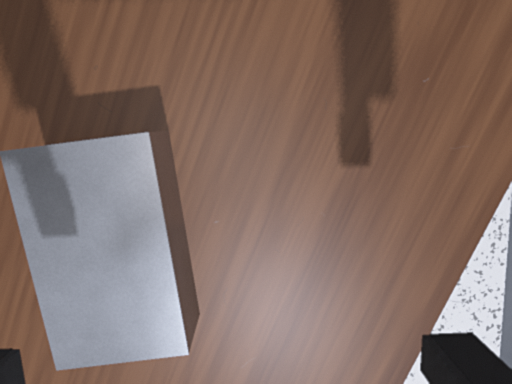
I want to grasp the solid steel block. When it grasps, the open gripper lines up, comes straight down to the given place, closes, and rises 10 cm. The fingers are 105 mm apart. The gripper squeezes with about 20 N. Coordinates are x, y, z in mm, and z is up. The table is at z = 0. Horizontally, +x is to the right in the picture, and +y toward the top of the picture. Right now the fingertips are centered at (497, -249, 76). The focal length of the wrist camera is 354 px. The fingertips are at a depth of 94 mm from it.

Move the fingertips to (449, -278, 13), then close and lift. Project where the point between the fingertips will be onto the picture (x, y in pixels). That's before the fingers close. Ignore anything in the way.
(129, 325)

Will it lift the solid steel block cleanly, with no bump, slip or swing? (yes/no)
no
